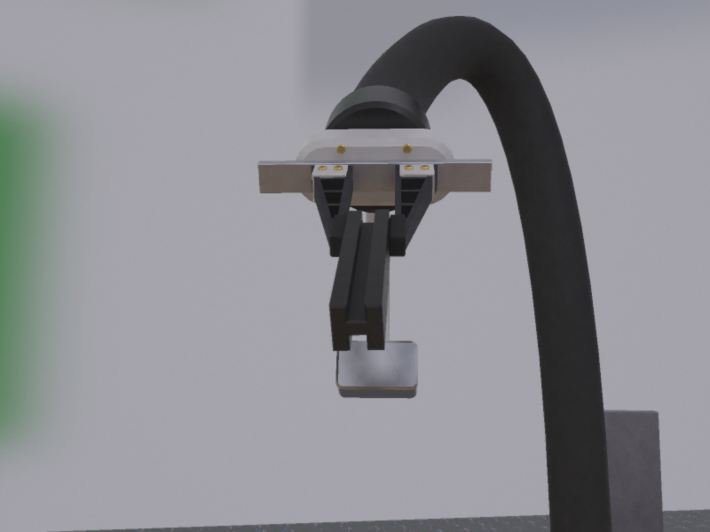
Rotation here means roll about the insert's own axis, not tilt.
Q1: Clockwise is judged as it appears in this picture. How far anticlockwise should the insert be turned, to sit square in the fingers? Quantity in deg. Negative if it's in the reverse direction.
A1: -2
